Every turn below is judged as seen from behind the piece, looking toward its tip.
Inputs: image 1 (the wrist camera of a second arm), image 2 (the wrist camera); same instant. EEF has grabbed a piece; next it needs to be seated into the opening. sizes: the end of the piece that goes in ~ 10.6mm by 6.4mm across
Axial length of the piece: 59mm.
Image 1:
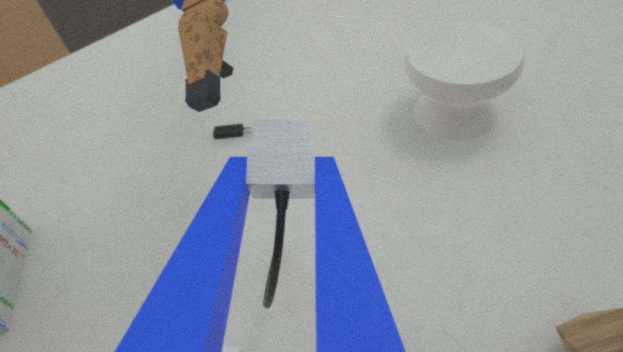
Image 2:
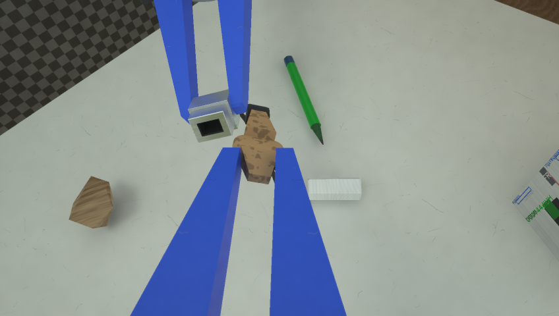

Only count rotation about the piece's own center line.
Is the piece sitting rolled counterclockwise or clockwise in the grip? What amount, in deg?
14° clockwise
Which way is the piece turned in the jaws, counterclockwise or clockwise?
clockwise
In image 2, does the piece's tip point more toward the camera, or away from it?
away
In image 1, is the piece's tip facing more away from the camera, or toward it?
toward
